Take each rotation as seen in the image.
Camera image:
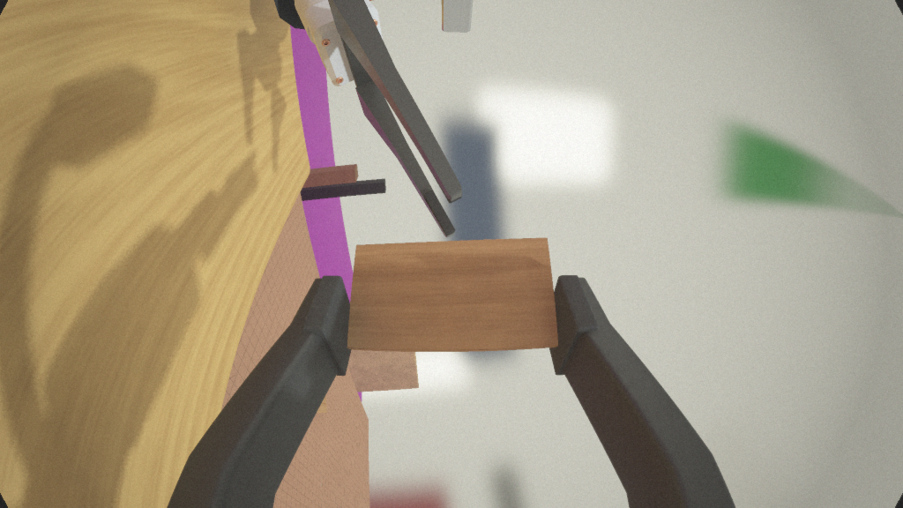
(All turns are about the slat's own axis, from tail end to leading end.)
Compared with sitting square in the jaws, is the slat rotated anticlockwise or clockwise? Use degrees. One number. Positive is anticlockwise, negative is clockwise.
+5

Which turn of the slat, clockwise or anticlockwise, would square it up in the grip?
clockwise
